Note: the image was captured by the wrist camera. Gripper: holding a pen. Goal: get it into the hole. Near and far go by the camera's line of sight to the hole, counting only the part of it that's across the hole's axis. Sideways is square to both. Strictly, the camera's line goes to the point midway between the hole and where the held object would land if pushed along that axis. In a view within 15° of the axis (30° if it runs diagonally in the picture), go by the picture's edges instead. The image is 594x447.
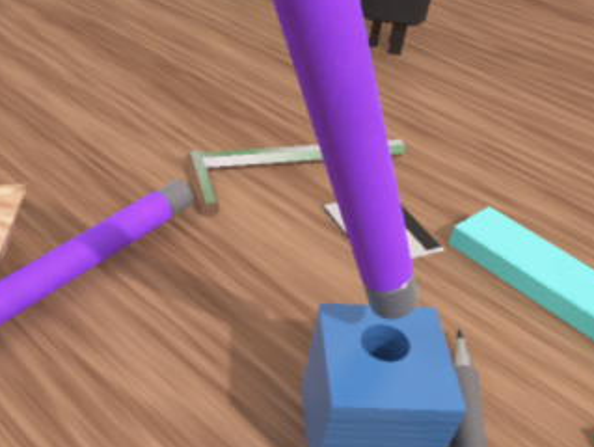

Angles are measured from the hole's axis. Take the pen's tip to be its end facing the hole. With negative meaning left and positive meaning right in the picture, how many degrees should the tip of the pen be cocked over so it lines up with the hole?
-17.0°
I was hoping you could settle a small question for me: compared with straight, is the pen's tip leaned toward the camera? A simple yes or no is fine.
No
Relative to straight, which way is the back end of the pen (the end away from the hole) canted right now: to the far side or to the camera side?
Camera side
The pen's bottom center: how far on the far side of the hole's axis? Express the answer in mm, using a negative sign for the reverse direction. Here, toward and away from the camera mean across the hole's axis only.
+2.6
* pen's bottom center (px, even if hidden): (394, 301)
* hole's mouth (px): (385, 342)
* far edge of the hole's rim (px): (390, 326)
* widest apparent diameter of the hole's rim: 51 px
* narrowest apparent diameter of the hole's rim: 36 px
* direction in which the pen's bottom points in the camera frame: [0.32, 0.54, 0.78]
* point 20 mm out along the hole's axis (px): (408, 273)
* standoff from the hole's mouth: 9.7 mm
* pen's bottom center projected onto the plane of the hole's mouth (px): (383, 332)
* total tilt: 24.7 degrees
